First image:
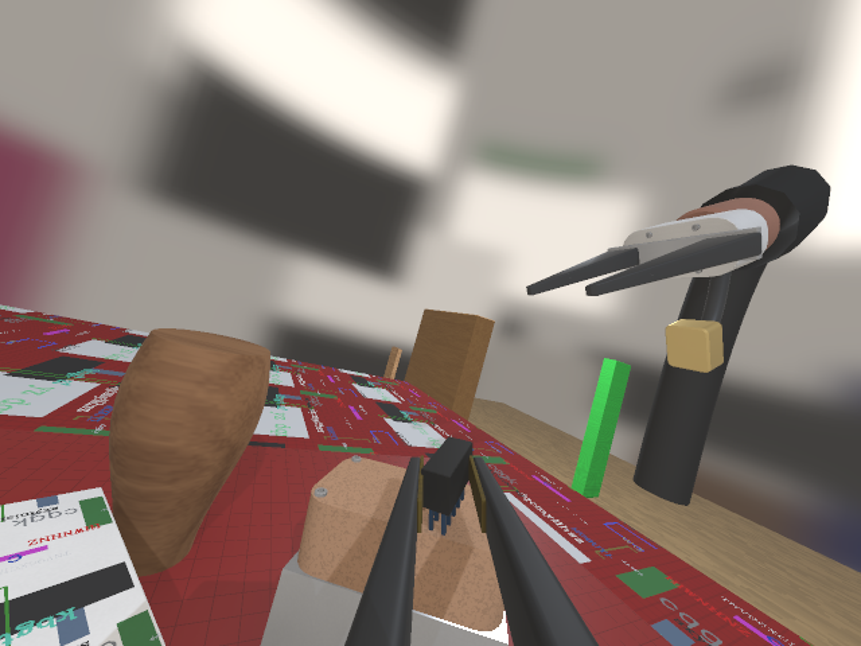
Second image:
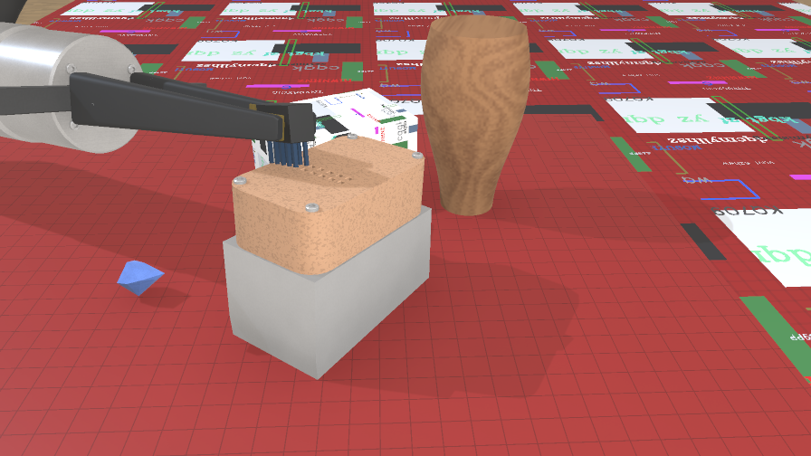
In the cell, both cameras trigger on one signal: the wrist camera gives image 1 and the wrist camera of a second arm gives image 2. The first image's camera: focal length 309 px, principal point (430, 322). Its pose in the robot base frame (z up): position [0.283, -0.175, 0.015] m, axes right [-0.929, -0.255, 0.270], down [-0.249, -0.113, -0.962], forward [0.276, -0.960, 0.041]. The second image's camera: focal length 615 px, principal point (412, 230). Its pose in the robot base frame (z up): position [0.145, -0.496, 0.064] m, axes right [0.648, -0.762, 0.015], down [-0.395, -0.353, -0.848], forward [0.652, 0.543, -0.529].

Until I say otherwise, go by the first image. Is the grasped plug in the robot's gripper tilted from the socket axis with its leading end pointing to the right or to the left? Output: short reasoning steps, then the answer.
Leading end at (447, 513)
20 mm back along its center line: (448, 466)
If it were straight, that would be at (456, 462)
The difference has a component of 7.3 px to the left
At about 2.54 px/mm, that's 7.3 / 2.54 = 2.9 mm
Its back end leans asin(2.9 / 20) = 8° that way, so its leading end points to the right
Answer: right
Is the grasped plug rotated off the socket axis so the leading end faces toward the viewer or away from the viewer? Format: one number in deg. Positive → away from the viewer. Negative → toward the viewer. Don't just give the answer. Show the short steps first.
If it were straight, the grasped plug would be seen about 63° from end-on
It's seen about 51° from end-on
Its back end leans 63 - 51 = 12° toward the viewer, so its leading end points away from the viewer
Answer: 12
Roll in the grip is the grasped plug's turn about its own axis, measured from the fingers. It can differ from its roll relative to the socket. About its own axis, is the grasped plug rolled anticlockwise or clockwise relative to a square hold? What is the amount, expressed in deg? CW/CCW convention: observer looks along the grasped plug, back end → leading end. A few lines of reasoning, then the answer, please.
Across its leading end, its midline runs from (440, 510) to (455, 515)
Square in the fingers, that would run from (439, 512) to (455, 513)
So it's rolled about 25° clockwise
Answer: 25 deg clockwise
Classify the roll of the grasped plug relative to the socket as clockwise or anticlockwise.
clockwise
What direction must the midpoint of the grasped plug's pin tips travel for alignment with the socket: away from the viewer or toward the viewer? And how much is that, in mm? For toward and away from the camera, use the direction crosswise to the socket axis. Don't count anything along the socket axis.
14.3 mm away
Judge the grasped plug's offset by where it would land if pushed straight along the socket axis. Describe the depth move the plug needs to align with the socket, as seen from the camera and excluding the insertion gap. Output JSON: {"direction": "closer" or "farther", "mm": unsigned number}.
{"direction": "farther", "mm": 14.3}
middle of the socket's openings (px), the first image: (431, 498)
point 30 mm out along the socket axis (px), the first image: (444, 431)
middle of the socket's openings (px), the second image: (326, 174)
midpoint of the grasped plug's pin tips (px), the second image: (288, 164)
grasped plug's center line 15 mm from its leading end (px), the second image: (285, 128)
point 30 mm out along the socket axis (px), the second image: (326, 105)
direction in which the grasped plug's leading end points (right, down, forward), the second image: [0.04, 0.97, 0.25]
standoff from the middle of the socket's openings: 3.0 mm
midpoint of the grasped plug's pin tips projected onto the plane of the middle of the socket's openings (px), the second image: (289, 170)
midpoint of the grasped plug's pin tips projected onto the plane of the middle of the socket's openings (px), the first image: (446, 520)
